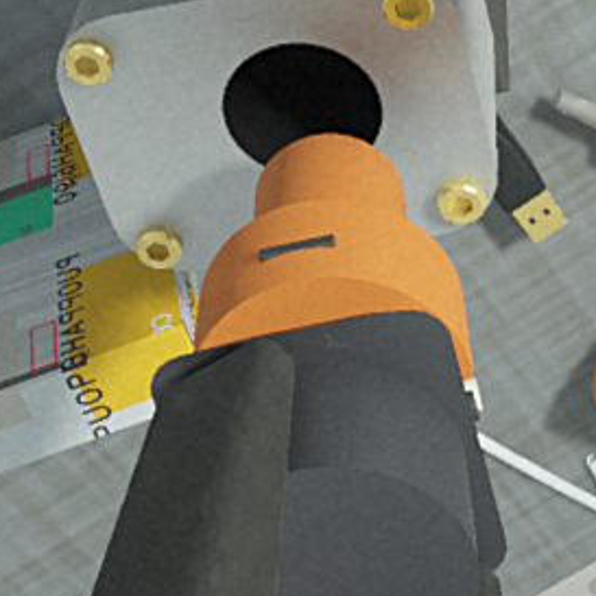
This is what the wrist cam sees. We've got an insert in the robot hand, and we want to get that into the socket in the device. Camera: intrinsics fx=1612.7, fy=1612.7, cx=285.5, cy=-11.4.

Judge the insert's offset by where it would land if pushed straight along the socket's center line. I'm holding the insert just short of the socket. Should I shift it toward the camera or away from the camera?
I should shift it toward the camera.
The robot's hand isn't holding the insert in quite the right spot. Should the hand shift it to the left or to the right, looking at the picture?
It should shift it to the left.
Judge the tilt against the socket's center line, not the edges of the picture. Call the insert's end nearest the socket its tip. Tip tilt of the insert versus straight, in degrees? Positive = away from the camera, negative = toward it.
+6°
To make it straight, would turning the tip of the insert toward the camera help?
Yes
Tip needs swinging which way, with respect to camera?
Toward the camera.
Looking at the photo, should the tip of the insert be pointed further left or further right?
It should be pointed further right.
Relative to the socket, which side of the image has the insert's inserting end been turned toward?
Left
